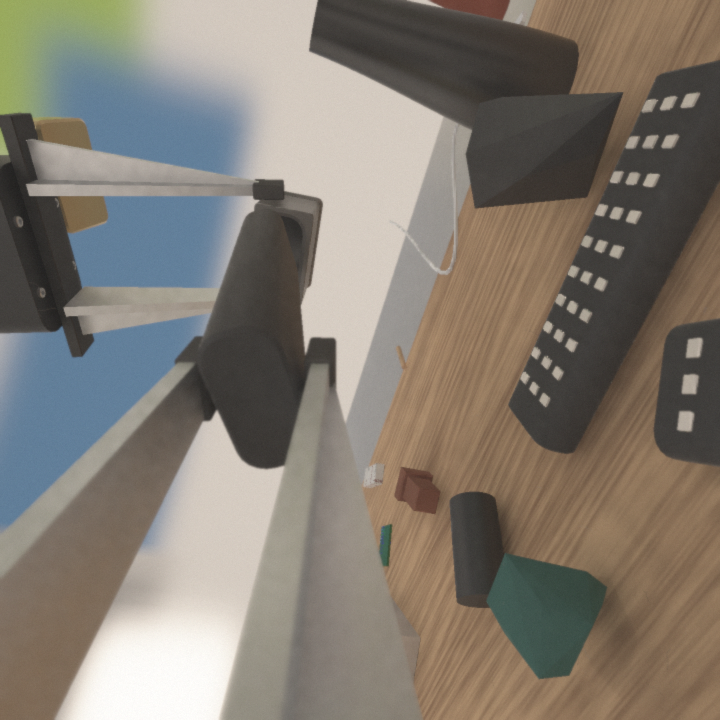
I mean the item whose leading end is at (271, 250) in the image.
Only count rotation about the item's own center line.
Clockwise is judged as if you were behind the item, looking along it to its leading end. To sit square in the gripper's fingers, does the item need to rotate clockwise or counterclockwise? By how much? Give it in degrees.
Clockwise, 13°
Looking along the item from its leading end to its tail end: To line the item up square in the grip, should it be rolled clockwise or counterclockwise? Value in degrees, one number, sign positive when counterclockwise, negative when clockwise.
13
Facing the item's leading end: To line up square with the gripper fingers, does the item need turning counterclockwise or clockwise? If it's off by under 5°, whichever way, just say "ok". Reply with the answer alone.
Counterclockwise
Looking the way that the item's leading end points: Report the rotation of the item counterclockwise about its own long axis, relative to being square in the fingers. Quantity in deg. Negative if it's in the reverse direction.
13
